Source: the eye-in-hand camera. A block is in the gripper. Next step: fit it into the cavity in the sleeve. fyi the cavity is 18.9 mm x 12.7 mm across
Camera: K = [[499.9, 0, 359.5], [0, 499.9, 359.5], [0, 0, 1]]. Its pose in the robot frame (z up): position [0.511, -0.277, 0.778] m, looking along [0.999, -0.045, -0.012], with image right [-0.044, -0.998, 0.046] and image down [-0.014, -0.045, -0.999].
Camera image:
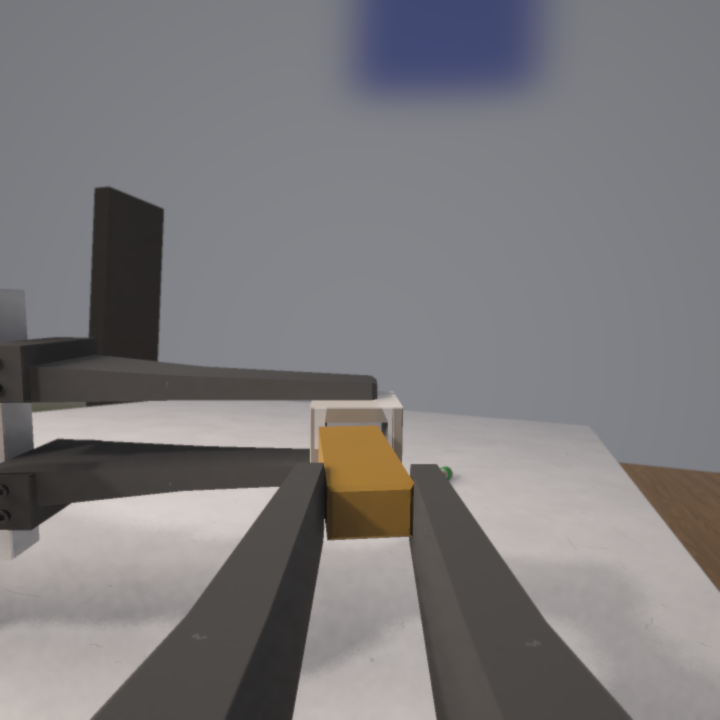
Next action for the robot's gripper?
Tilt the block's rear end 4 degrees left, pivoting on its tip. Move the block 2.5 mm right. Then push it straight in.

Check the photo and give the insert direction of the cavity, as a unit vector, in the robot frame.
[1.00, 0.00, 0.09]

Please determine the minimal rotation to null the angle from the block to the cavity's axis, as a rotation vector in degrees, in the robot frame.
[0, 0, -4]

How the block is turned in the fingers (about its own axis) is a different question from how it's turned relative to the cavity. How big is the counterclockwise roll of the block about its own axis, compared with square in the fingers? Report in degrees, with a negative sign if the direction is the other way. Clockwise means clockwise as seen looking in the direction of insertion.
0

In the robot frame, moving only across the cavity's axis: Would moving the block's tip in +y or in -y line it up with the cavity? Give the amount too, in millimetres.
-y, 2.5 mm
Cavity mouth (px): [356, 443]
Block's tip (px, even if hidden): [347, 443]
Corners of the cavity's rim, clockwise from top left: [324, 422], [388, 422], [387, 463], [324, 464]
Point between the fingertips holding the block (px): [366, 499]
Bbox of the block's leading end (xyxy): [321, 427, 373, 459]
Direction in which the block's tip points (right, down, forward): [-0.12, -0.11, 0.99]
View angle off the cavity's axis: 16 degrees
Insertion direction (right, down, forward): [-0.04, -0.10, 0.99]
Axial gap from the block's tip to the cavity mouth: 0.8 mm
